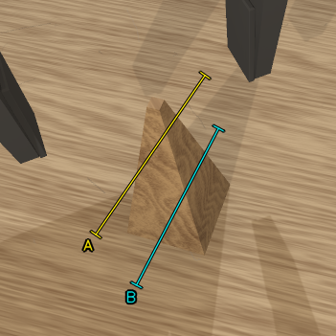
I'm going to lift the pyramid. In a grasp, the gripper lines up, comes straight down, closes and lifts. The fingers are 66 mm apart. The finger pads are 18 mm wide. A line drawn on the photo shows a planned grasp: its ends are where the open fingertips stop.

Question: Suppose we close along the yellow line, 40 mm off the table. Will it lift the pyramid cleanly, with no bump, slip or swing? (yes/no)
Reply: yes
